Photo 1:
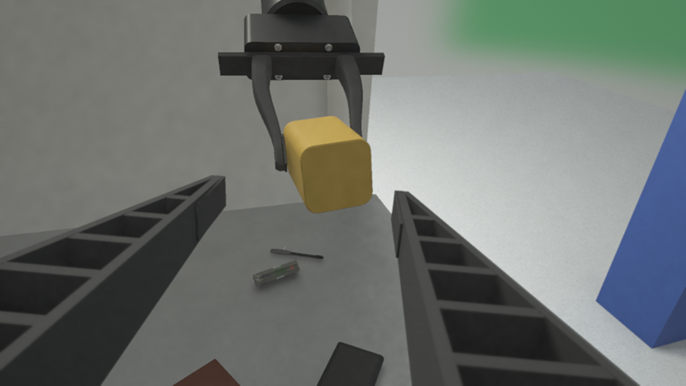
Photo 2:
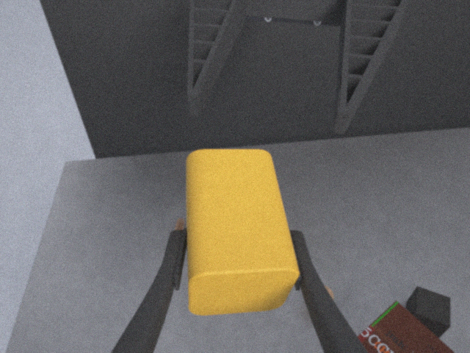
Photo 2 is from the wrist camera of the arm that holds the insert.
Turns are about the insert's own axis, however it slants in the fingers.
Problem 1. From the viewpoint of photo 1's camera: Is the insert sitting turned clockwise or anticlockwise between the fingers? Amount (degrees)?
5° anticlockwise
